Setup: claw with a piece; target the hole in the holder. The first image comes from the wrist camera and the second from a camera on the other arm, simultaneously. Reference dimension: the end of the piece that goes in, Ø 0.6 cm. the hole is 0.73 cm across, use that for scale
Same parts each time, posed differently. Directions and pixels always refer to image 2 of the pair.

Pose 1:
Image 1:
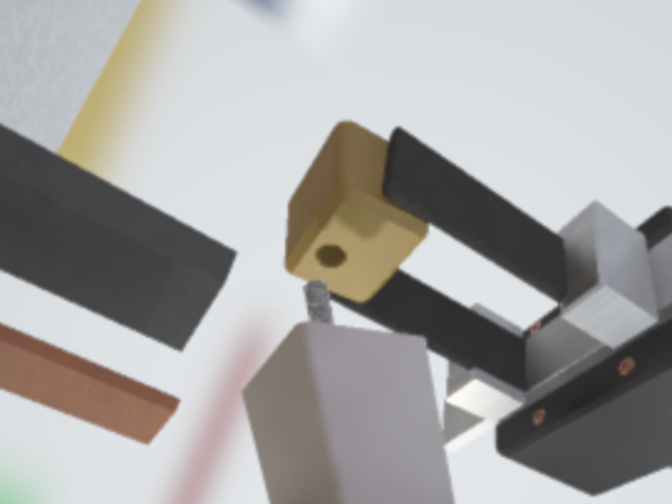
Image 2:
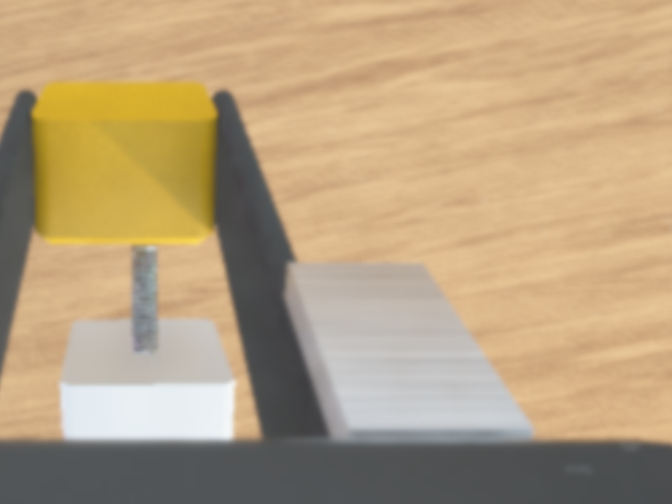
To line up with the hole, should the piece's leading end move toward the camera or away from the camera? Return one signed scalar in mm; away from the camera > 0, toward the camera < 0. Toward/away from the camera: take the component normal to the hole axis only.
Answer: -3.7
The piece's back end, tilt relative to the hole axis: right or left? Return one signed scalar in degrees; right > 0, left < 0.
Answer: 0.7
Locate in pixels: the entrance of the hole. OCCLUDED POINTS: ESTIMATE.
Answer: [138, 205]

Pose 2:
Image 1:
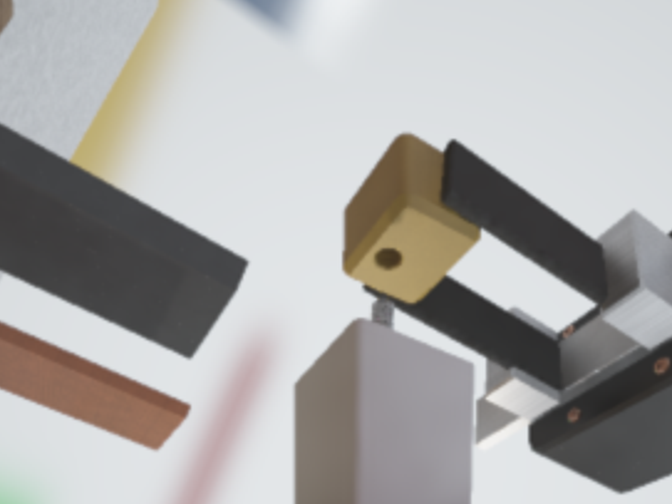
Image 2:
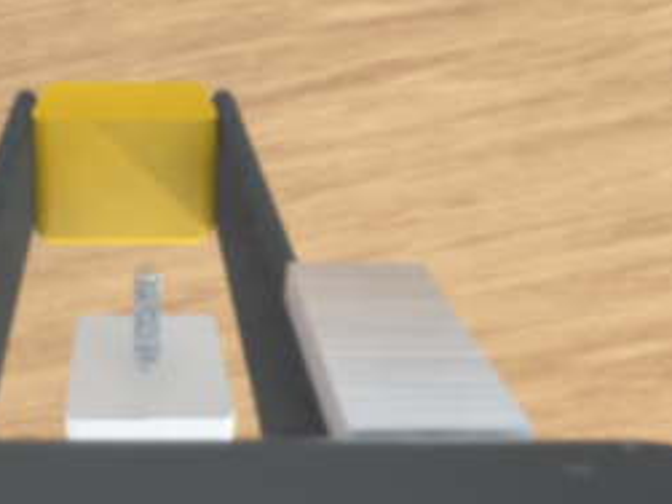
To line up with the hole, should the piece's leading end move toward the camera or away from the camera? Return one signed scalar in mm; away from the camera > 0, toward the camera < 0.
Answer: -0.8
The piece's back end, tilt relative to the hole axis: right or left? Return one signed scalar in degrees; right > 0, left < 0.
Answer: 0.5
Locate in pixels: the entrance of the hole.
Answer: [138, 205]

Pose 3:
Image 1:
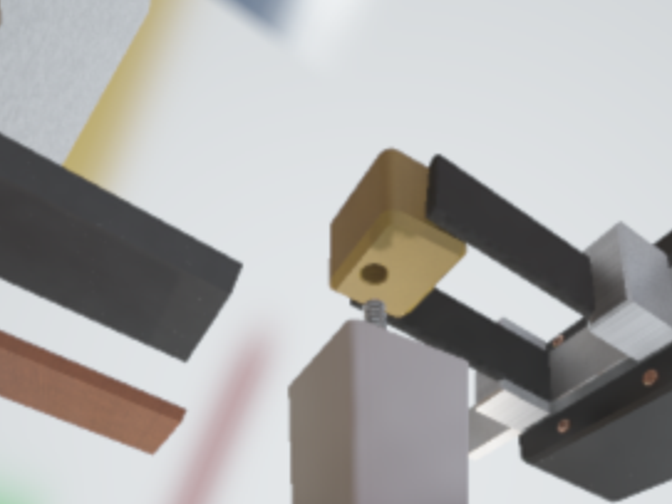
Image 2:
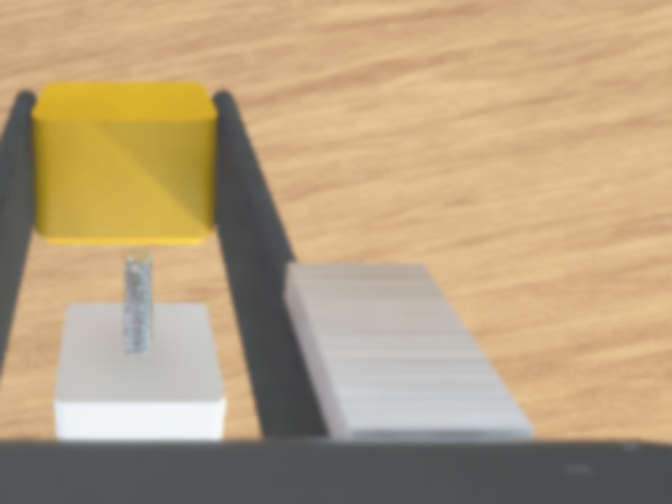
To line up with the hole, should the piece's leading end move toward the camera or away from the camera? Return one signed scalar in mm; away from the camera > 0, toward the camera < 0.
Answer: 0.0
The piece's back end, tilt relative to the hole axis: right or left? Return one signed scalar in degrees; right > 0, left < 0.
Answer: 0.0
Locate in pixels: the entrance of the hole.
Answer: [138, 205]

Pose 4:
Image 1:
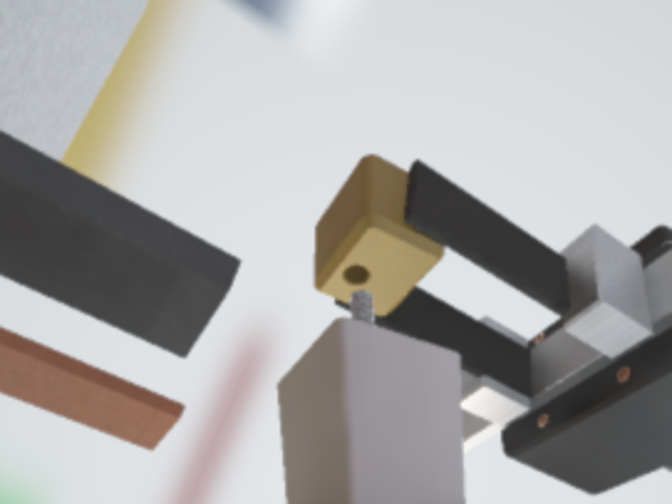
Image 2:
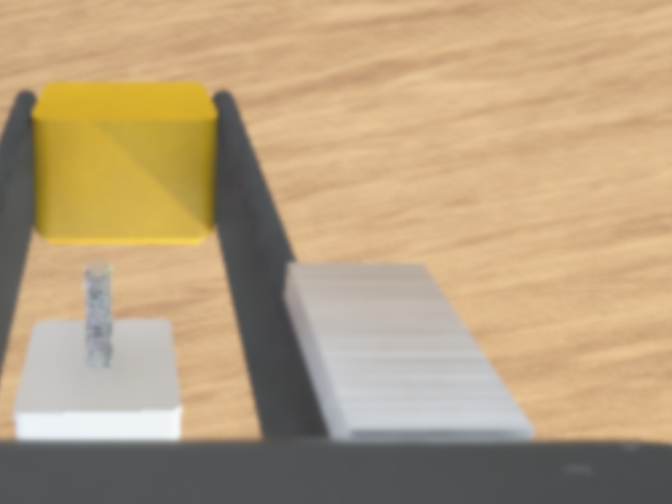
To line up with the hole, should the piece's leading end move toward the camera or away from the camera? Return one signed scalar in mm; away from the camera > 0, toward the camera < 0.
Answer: -3.8
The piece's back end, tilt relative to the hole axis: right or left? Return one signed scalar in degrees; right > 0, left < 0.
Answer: 1.1
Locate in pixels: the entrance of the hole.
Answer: [138, 205]

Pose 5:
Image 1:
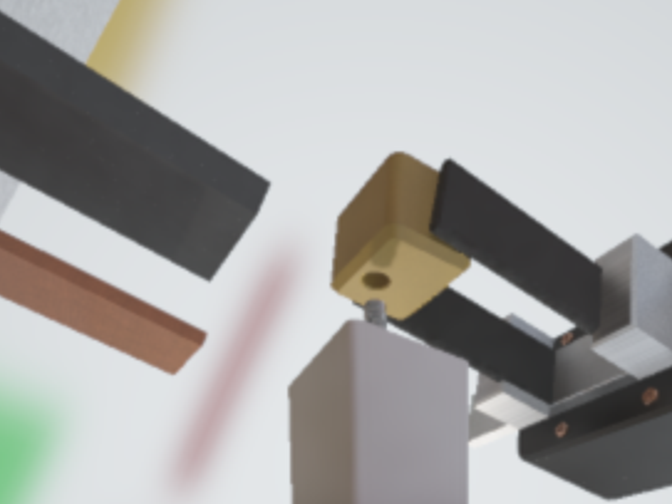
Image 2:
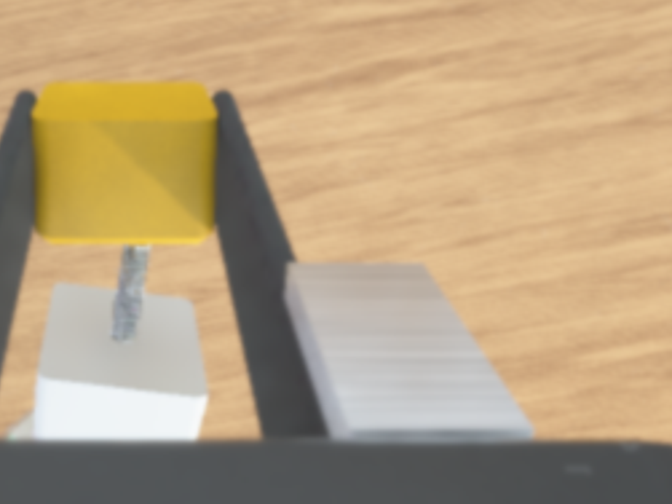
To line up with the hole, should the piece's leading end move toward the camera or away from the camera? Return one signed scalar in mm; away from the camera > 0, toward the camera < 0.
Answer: 0.1
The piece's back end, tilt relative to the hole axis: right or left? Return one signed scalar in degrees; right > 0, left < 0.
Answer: -8.0
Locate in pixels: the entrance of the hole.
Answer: [138, 205]
